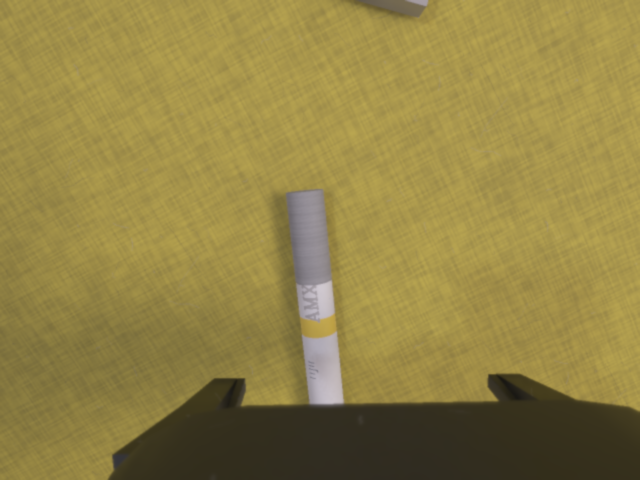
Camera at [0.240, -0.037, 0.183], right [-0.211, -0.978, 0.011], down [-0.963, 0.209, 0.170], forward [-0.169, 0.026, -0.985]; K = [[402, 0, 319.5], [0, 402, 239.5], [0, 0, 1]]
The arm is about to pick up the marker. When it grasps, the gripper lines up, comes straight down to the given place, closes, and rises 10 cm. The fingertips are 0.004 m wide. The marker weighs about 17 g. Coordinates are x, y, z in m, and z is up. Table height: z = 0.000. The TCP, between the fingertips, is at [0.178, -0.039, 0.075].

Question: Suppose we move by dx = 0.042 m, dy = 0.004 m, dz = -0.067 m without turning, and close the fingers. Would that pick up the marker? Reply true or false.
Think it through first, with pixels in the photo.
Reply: Open fingertips: [239, 219] and [399, 217]
Their height above the table: 0.007 m
Way in: clear.
The fingers overlap it by 0.009 m from their tips.
Width at the pads: 0.015 m
Once gripped, the pads press on it head-on.
Weight: about 17 g
Center of mass: [320, 342], 0.058 m horizontally from the middle of where it's gripped
The pads can hold that.
Answer: true
